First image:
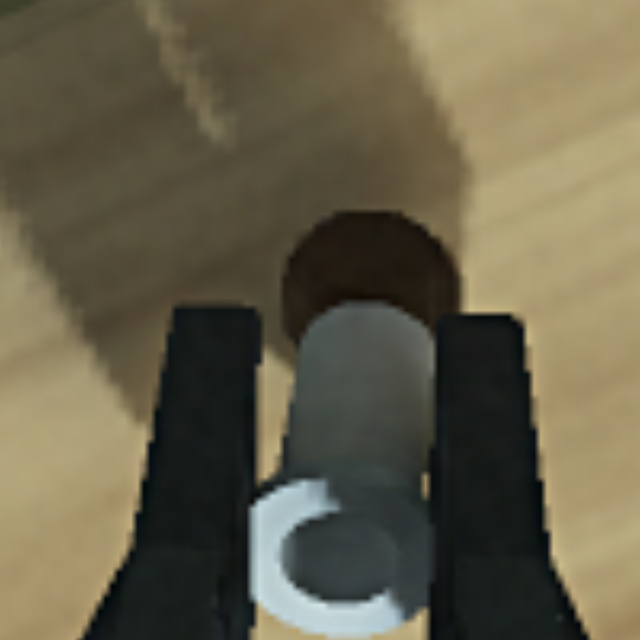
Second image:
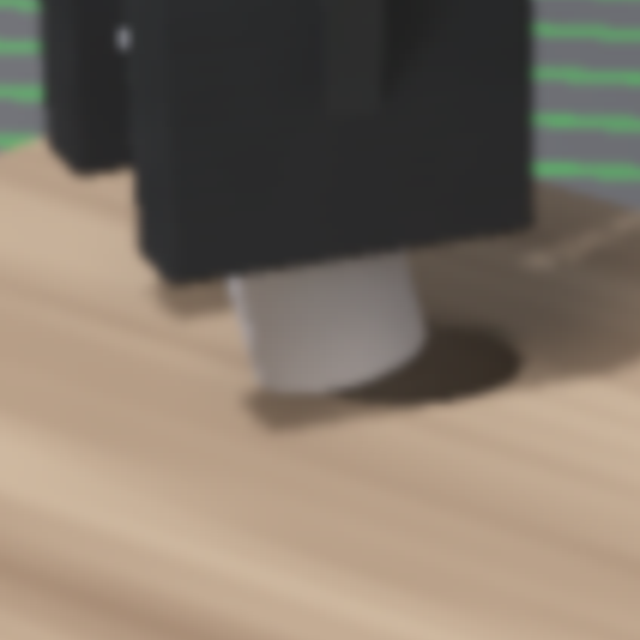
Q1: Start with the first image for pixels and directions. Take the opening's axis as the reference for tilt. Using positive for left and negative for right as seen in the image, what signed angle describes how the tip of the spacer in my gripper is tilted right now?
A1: -5°
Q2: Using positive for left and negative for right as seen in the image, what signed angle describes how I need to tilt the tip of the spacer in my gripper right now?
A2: 5°
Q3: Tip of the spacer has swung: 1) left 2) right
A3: 2
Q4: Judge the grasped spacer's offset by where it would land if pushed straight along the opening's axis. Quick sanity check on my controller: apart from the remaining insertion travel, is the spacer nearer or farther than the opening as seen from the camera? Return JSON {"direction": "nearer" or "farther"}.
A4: {"direction": "farther"}
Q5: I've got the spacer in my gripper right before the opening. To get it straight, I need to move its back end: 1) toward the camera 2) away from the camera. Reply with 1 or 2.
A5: 1
